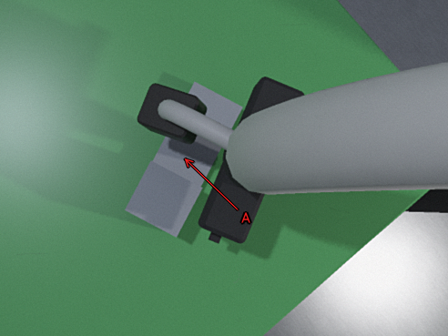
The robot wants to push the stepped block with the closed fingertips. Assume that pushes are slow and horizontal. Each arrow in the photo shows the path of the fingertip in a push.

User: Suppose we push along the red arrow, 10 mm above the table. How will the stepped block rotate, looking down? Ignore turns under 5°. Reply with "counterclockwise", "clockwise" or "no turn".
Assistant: counterclockwise
